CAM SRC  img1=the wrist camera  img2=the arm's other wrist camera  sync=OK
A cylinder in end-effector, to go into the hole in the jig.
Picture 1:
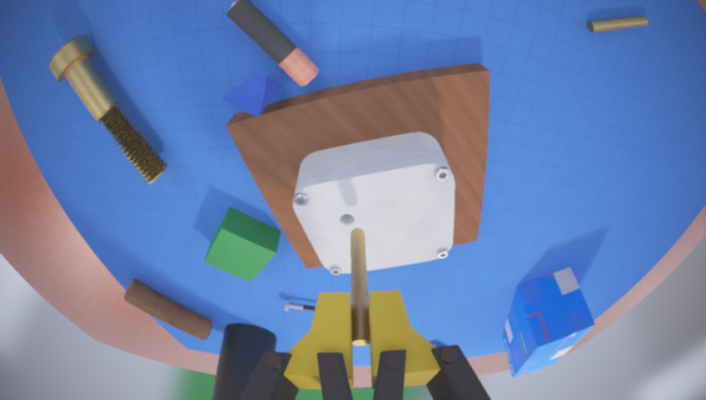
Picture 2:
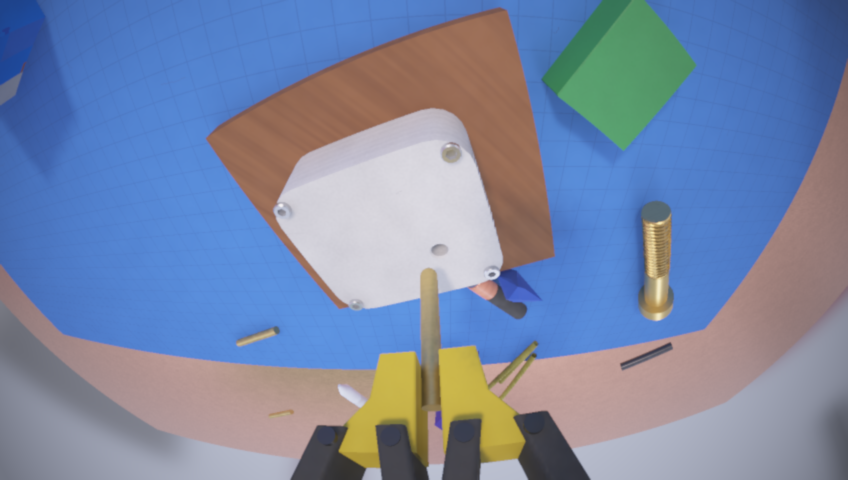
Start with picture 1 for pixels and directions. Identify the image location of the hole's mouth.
(346, 220)
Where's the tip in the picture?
(357, 229)
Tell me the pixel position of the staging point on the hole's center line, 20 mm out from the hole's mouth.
(347, 257)
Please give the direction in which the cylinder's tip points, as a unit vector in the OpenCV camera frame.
[-0.02, -0.68, 0.73]
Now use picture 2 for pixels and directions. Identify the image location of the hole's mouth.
(439, 251)
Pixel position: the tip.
(428, 270)
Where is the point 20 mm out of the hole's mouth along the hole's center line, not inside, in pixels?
(442, 296)
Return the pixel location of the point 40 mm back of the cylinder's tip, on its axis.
(432, 379)
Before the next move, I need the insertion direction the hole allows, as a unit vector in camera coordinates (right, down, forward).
[-0.02, -0.68, 0.73]
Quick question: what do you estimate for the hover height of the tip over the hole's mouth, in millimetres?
7 mm
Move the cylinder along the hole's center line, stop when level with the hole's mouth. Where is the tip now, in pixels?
(428, 255)
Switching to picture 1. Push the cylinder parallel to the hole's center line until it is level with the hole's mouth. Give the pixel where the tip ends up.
(356, 217)
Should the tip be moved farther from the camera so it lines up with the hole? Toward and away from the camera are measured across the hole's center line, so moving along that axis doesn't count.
Yes
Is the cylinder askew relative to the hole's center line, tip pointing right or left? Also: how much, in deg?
0°
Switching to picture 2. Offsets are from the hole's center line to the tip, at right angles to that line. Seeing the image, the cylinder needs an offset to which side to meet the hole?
The right
